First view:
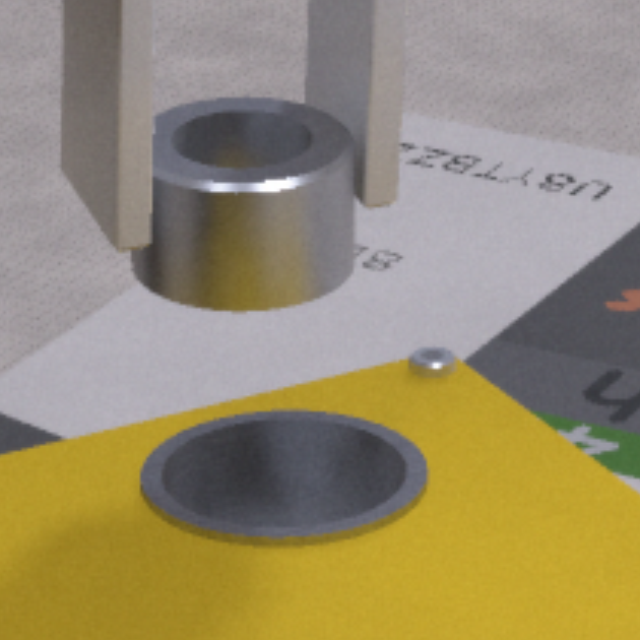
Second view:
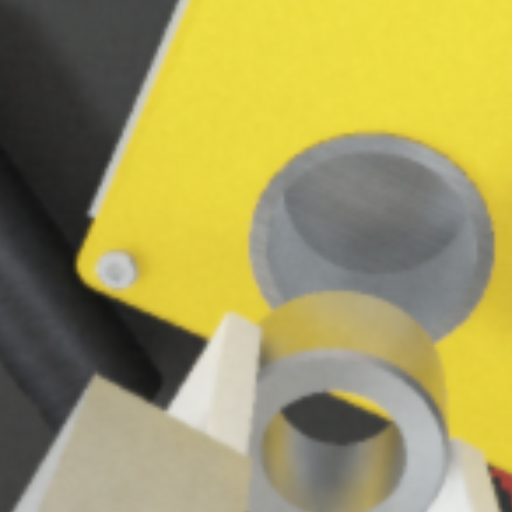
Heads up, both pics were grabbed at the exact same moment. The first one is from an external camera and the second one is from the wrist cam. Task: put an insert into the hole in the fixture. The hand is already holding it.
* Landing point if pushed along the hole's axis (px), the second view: x=349, y=298

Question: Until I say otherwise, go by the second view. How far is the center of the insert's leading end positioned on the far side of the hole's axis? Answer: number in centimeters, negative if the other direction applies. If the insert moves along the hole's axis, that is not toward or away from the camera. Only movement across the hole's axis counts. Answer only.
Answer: 0.73

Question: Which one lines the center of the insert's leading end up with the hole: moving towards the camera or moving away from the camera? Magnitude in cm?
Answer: Towards, 0.73 cm
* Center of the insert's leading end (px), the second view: x=339, y=387
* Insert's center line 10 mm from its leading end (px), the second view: x=335, y=431
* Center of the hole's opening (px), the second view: x=370, y=251
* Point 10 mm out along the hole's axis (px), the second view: x=367, y=285
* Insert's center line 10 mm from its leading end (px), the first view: x=242, y=179
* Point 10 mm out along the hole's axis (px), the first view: x=282, y=390
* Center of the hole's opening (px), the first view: x=284, y=471

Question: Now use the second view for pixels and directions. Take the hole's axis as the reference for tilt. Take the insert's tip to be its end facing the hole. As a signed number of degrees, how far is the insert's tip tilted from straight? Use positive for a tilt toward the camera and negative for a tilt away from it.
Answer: -2°
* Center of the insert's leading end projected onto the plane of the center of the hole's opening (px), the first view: x=248, y=447

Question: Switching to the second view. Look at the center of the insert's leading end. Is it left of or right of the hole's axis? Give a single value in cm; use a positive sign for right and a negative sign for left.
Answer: -0.20

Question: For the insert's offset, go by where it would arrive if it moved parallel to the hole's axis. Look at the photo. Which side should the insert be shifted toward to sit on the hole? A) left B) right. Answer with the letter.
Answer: B
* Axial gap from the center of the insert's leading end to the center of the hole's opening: 2.26 cm
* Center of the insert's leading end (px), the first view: x=243, y=262
